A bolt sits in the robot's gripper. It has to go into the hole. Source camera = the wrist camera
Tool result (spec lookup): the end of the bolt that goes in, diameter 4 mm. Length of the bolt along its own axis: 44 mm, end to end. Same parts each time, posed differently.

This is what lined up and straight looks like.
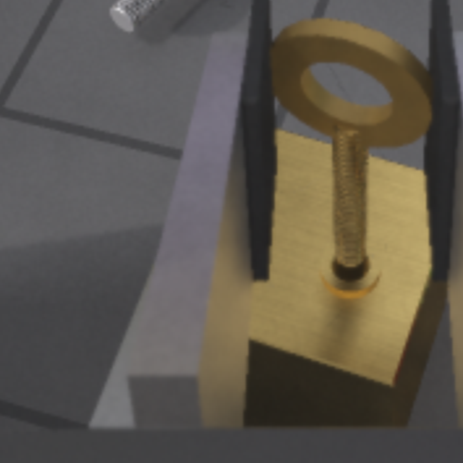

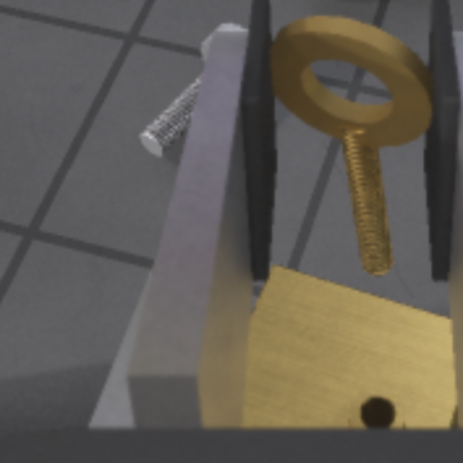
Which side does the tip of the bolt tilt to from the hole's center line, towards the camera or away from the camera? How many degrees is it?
Towards, 0.8°

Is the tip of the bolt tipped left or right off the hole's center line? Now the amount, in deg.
Right, 5.5°

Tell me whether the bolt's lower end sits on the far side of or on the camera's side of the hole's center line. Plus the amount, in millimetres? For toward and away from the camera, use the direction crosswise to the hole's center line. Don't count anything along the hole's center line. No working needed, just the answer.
Far side, 8.4 mm

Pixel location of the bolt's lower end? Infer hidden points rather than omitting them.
(377, 262)

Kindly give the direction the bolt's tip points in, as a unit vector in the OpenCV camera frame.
[0.09, 0.67, 0.74]

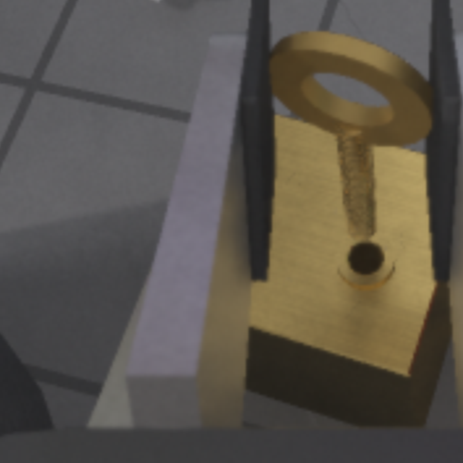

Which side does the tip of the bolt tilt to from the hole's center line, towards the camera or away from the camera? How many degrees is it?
Away, 0.4°

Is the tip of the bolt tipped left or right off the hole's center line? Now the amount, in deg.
Left, 2.2°

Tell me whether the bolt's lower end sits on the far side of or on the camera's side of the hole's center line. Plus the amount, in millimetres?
Far side, 1.3 mm

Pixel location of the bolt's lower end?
(361, 226)

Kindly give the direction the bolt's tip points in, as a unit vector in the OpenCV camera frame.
[0.04, 0.54, 0.84]

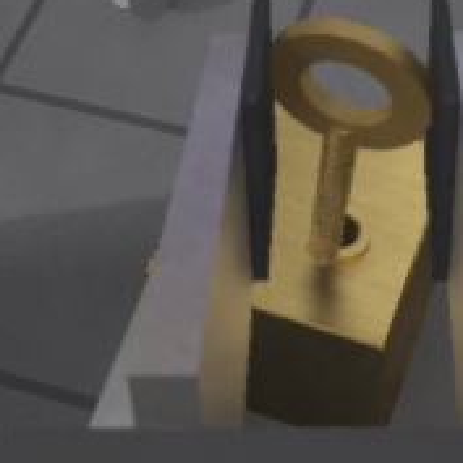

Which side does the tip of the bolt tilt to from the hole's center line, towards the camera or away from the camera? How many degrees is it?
Away, 0.2°

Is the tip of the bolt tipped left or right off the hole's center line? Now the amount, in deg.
Left, 5.5°

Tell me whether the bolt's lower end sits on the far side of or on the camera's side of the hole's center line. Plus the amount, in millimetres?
Camera's side, 3.7 mm

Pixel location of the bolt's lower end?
(322, 251)

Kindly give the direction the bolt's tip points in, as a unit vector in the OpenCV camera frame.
[-0.10, 0.63, 0.77]

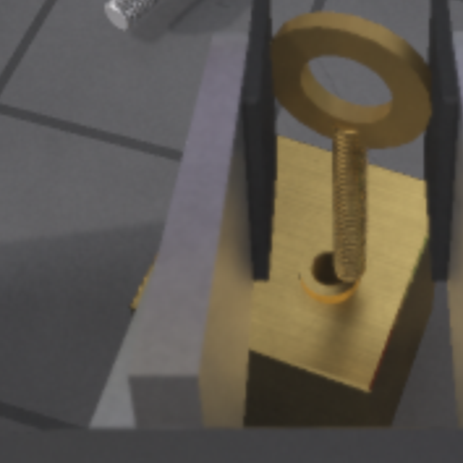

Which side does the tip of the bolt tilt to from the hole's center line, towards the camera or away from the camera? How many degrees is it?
Towards, 4.0°

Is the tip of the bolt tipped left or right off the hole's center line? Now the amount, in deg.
Left, 0.1°

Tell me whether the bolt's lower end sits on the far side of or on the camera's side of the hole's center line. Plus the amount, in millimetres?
Camera's side, 1.4 mm

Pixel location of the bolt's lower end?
(350, 268)

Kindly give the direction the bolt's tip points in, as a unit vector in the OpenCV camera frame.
[0.00, 0.69, 0.72]

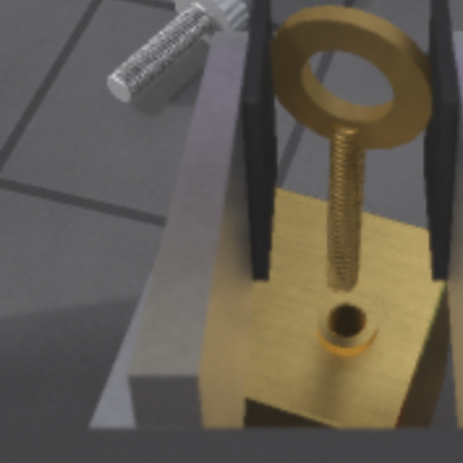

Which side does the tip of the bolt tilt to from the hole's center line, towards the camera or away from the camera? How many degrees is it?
Towards, 2.0°

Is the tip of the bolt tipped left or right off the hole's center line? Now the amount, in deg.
Left, 1.8°

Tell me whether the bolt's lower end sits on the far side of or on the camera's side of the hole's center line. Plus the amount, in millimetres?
Far side, 2.4 mm

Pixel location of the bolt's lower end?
(342, 280)

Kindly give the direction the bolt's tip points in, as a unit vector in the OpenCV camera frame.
[-0.03, 0.73, 0.68]
